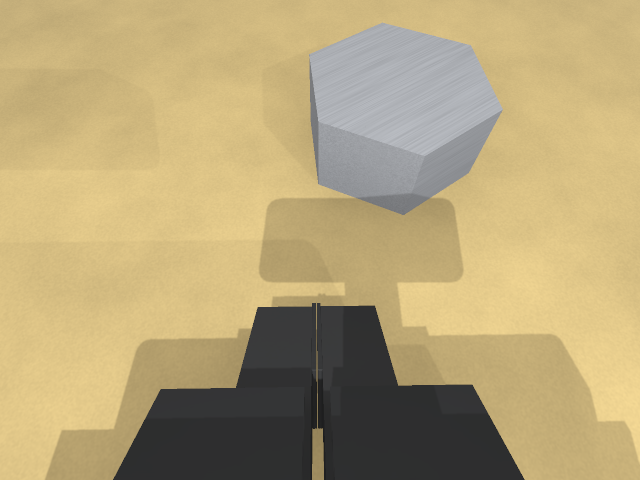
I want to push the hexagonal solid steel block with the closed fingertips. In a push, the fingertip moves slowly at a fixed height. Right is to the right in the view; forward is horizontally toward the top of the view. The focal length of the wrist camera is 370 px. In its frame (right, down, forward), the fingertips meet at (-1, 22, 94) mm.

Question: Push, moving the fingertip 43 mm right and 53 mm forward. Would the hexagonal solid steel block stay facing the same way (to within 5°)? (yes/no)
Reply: no

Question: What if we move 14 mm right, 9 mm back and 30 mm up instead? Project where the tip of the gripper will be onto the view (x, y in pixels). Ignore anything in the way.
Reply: (396, 325)

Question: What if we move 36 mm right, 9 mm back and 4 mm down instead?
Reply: (457, 367)
